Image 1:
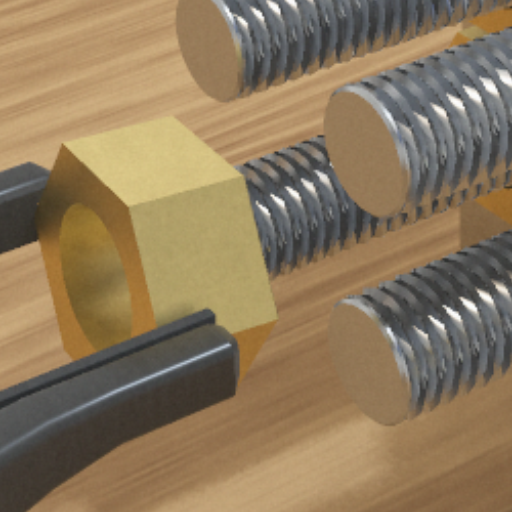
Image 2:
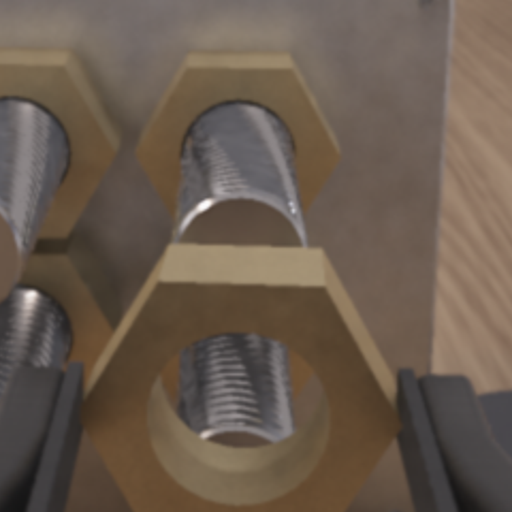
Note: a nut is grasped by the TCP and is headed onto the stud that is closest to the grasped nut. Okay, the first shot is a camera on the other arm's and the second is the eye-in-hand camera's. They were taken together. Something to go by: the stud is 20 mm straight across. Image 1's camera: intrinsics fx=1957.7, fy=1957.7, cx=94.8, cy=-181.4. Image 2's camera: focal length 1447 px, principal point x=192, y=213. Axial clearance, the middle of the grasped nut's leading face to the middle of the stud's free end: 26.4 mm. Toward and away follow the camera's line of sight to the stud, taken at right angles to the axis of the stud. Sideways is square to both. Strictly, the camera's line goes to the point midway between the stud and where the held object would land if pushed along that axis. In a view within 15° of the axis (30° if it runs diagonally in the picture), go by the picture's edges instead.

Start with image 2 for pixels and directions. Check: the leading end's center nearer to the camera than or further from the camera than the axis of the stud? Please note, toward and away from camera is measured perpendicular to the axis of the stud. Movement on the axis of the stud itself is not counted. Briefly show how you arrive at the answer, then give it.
Image 2: leading end at x=242, y=370, stud at x=240, y=259
Image 1: leading end at x=206, y=249, stud at x=361, y=153
Let g be the gap along the axis, d the offset away from image 2's camera, and s the offset to the right in image 2
s ≈ 0.1 mm
In image 2 it looks 13.8 mm out along the axis: 0.32 g + 0.95 d = 13.8
In image 1 it looks 24.3 mm out along the axis: 0.86 g + 0.29 d - 0.42 s = 24.3
Solving: g = 26.4 mm, d = 5.6 mm
=> further
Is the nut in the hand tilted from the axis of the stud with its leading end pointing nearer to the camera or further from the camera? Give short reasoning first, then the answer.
If it were straight, the nut would be seen about 23° from end-on
It's seen about 19° from end-on
Its tail end leans 23 - 19 = 4° nearer to the camera, so its leading end points further from the camera
=> further
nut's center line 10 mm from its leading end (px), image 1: x=141, y=268
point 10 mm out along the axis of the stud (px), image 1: x=303, y=175
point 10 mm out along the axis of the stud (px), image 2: x=240, y=283
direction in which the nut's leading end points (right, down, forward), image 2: [0.06, -0.22, 0.97]
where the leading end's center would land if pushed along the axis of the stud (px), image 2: x=241, y=297
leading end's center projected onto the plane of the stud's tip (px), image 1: x=363, y=189
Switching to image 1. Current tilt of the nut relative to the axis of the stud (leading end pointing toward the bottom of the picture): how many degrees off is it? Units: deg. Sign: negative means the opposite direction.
+4
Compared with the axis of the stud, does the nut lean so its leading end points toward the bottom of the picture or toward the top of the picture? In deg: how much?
down, 4°
